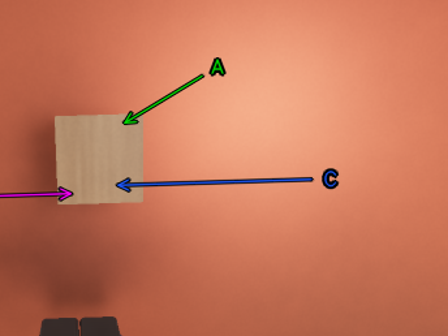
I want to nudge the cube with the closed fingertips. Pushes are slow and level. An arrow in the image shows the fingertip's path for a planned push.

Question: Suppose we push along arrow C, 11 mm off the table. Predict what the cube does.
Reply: It slides, and turns clockwise by about 40° (seen from above).
